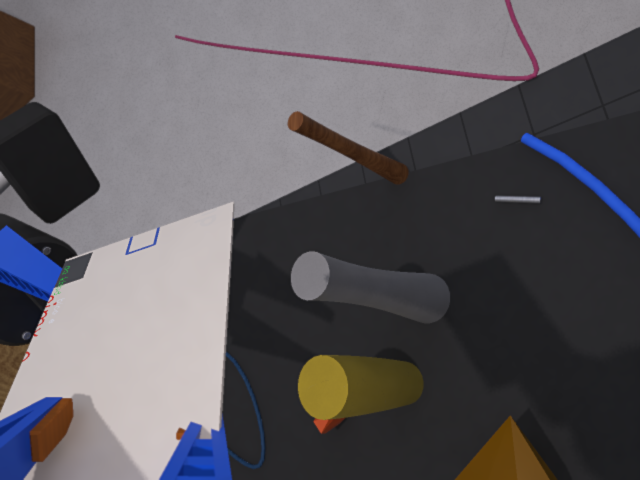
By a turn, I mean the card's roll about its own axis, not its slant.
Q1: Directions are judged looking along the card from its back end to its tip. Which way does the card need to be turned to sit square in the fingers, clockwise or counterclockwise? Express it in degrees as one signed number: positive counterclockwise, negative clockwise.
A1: -20
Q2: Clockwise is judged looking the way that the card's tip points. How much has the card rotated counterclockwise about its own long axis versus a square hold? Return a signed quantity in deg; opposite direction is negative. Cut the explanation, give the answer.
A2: +20
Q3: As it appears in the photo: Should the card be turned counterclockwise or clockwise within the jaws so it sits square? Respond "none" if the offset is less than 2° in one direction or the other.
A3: clockwise
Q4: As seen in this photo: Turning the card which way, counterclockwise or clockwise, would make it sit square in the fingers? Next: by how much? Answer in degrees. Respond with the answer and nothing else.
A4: 20° clockwise
